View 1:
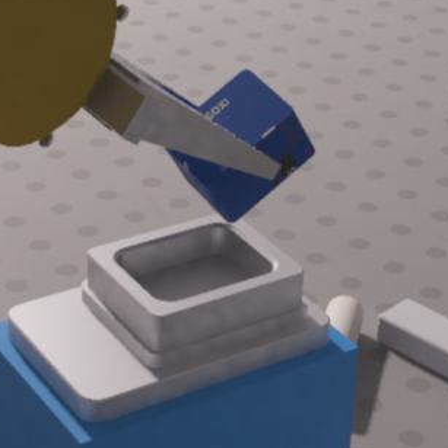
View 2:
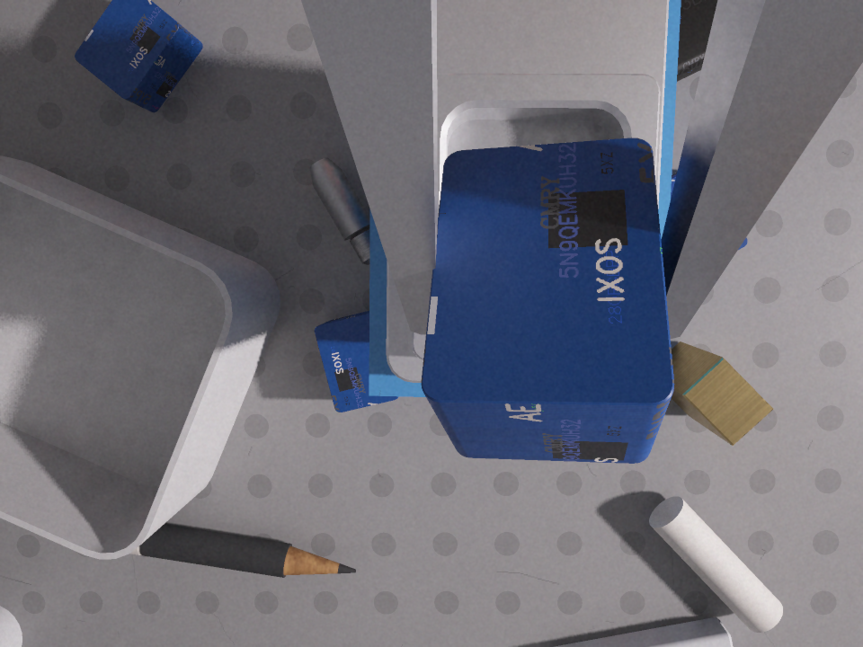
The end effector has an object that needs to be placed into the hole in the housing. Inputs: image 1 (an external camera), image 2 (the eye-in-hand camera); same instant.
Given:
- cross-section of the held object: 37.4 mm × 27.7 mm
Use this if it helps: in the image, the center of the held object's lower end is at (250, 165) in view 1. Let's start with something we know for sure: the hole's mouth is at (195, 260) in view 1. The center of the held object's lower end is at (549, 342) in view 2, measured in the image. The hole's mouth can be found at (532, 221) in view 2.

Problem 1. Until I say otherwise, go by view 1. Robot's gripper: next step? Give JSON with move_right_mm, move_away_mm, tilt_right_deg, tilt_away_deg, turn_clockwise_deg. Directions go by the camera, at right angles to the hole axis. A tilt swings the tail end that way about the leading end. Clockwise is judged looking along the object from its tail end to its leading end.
{"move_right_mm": -17.1, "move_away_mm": -10.9, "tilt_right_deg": 21, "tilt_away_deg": 28, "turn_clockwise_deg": 0}
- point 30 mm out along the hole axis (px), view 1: (197, 180)
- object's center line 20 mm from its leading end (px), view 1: (230, 131)
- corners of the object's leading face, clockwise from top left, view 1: (184, 179), (269, 107), (318, 151), (231, 226)
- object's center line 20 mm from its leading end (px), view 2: (544, 274)
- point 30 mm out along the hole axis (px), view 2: (554, 209)
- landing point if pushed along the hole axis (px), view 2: (528, 322)
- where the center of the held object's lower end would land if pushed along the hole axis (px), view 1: (247, 245)
